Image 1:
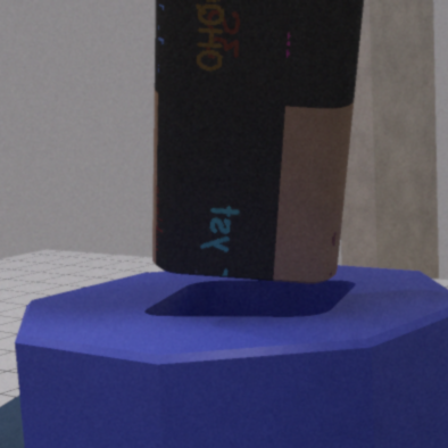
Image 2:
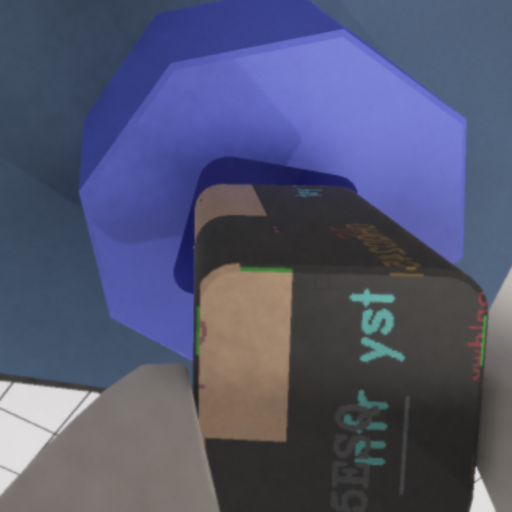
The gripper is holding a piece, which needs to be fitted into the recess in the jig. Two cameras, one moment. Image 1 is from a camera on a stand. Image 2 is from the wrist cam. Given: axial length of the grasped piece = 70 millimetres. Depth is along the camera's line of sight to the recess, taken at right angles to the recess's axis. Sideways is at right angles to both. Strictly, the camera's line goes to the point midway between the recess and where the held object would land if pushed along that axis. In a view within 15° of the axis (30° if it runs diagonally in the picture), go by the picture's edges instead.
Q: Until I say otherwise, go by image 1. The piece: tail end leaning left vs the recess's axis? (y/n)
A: No
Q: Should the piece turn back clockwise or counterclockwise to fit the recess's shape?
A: clockwise
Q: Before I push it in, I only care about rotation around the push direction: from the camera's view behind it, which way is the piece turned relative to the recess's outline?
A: Counterclockwise
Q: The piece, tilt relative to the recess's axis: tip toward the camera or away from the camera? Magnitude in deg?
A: 18° away
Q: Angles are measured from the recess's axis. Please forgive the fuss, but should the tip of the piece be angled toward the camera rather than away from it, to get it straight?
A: Yes
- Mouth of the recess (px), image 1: (253, 297)
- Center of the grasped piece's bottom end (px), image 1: (248, 239)
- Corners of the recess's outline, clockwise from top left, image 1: (134, 316), (195, 280), (361, 279), (323, 317)
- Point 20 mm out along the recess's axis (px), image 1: (248, 203)
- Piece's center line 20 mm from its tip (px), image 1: (253, 150)
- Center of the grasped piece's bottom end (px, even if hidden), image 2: (276, 265)
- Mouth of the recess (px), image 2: (263, 237)
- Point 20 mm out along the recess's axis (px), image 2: (281, 283)
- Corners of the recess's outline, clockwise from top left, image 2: (205, 151), (366, 180), (313, 312), (167, 290)
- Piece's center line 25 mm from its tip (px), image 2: (290, 299)
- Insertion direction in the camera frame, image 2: [-0.02, -0.45, 0.89]
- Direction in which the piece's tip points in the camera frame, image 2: [0.11, -0.16, 0.98]
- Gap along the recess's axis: 12 mm
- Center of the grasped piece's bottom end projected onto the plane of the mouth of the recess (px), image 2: (265, 237)
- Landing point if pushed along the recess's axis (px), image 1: (251, 297)
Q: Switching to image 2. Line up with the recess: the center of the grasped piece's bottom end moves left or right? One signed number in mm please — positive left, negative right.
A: 0
